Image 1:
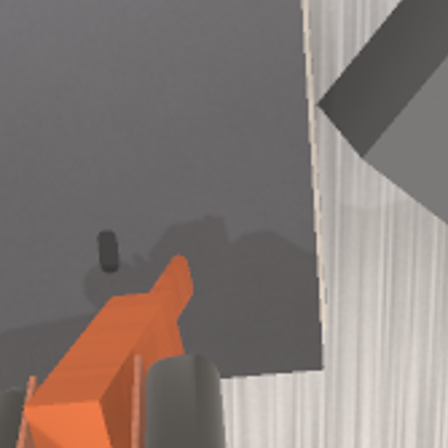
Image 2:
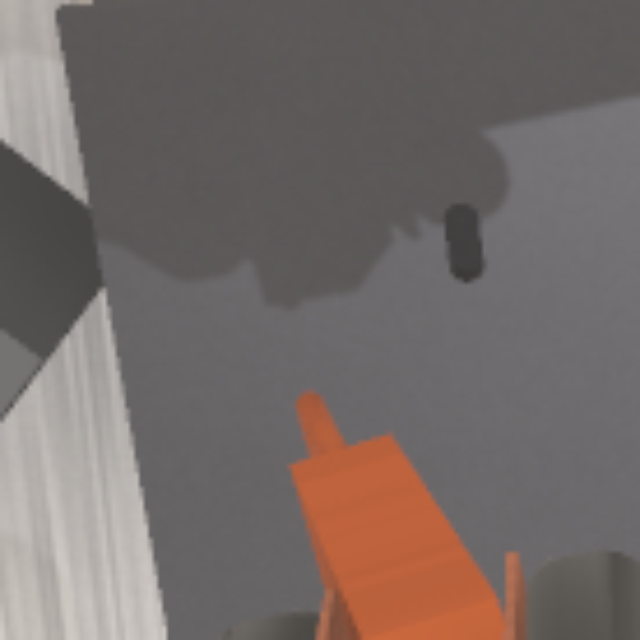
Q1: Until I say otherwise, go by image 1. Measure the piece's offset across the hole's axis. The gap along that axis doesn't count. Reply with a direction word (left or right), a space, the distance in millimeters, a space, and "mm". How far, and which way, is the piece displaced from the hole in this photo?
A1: right 8.7 mm

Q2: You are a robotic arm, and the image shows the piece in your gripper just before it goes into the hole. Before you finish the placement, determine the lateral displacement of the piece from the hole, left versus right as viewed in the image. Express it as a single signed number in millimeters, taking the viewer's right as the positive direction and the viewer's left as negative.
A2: +8.7 mm

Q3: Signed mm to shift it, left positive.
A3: 8.7 mm

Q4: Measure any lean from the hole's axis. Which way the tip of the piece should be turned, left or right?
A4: It should be turned to the left.

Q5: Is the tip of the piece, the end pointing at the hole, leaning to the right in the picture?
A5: Yes

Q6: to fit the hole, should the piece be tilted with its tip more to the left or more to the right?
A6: left

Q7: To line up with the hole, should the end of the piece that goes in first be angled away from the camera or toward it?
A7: away

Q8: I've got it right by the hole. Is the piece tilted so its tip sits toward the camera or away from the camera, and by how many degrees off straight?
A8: Tip toward the camera, 2°

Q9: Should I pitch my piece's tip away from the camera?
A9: Yes.

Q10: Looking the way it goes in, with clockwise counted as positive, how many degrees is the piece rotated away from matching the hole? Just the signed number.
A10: -7

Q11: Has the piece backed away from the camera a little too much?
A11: No

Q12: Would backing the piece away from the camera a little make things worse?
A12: No
